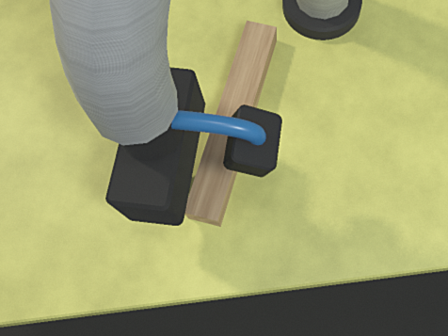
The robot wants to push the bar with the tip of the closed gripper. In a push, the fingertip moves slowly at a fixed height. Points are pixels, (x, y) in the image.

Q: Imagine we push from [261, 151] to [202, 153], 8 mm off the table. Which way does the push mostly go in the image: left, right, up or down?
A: left

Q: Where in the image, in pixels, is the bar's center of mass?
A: [234, 118]

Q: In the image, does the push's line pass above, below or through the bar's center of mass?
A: Below it

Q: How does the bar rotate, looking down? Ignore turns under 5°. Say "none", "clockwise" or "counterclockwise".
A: clockwise
